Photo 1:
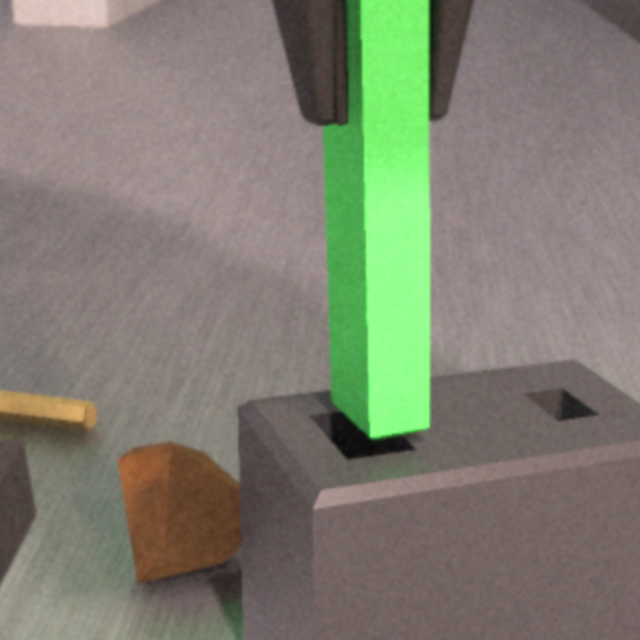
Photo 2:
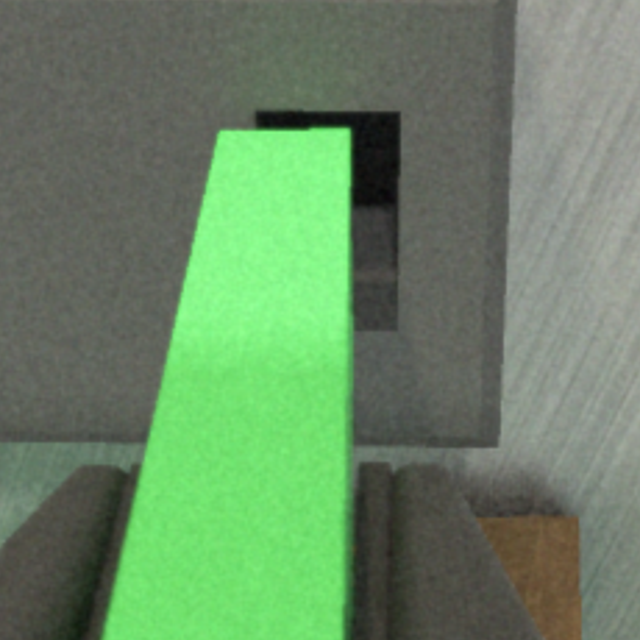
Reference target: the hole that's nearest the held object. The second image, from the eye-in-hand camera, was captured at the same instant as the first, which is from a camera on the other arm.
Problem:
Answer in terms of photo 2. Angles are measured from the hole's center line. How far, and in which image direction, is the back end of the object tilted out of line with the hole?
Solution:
2° to the right

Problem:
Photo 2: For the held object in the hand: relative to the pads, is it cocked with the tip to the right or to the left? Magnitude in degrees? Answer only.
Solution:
1 deg left

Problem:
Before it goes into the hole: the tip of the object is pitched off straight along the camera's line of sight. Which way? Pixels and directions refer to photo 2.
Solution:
Toward the lens

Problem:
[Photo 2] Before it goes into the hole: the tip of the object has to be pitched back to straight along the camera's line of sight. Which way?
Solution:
Away from the lens
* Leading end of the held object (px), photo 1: (379, 418)
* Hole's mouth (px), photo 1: (361, 432)
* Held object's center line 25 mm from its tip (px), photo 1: (376, 242)
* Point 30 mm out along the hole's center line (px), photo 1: (363, 219)
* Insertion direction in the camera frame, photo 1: [-0.03, 0.93, 0.37]
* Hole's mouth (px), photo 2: (327, 223)
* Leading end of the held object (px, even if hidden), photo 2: (288, 230)
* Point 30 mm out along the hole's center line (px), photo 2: (306, 399)
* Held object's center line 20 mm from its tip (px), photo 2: (276, 350)
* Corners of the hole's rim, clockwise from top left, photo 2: (254, 109), (400, 111), (397, 331), (258, 329)
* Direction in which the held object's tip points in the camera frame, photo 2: [-0.02, -0.43, 0.90]
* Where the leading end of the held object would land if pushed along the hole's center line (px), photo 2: (289, 222)
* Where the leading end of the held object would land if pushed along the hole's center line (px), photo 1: (379, 429)
